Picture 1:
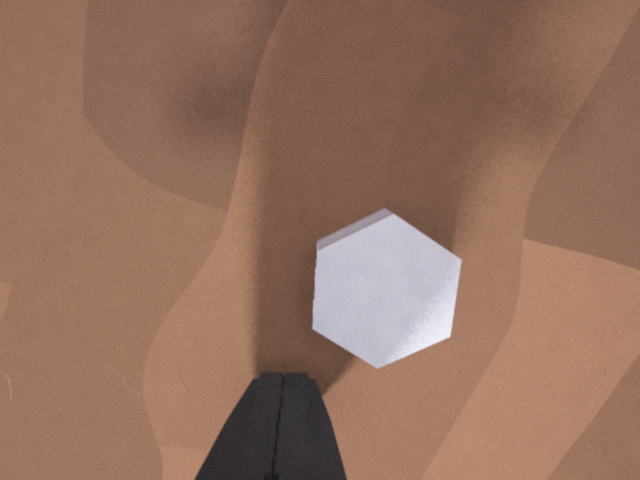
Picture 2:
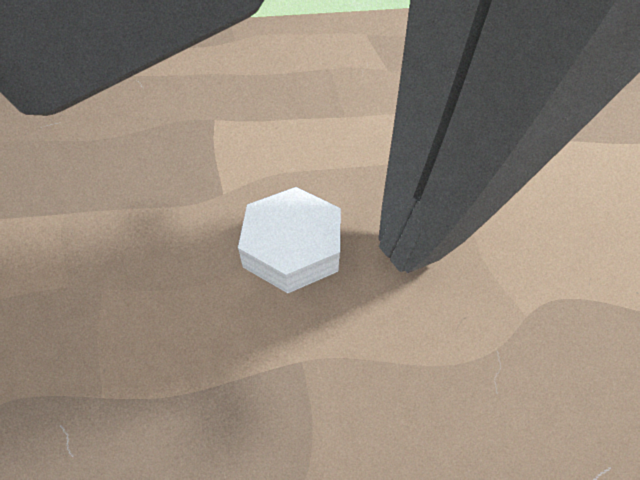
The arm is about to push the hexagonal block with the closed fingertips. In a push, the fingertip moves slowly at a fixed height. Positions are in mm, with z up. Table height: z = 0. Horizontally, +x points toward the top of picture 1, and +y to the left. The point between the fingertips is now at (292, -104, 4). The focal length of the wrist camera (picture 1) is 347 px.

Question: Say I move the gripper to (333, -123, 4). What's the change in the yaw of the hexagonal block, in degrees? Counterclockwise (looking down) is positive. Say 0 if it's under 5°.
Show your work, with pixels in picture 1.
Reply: The push goes from (285, 395) to (344, 275).
In picture 1, it goes mostly up.
The center of mass is at (381, 286).
The push's line passes left of the center of mass.
Pushing up, left of the center of mass, turns it clockwise.
Answer: -21

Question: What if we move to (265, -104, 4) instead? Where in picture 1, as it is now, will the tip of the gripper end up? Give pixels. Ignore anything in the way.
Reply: (286, 463)
